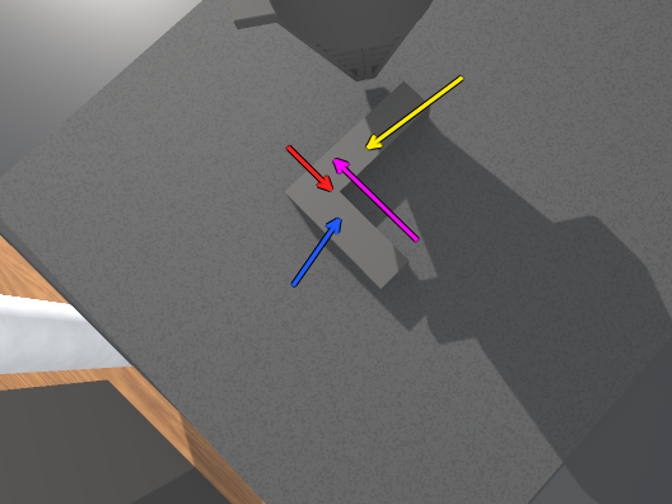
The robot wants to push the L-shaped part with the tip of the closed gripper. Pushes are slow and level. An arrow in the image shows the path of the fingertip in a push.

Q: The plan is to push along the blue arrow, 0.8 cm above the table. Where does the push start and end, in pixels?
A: From (293, 284) to (338, 220)

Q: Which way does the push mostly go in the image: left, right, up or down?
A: up

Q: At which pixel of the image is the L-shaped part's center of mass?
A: (359, 185)

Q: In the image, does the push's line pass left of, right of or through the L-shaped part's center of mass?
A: Through it

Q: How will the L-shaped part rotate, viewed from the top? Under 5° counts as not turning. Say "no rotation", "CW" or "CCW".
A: no rotation
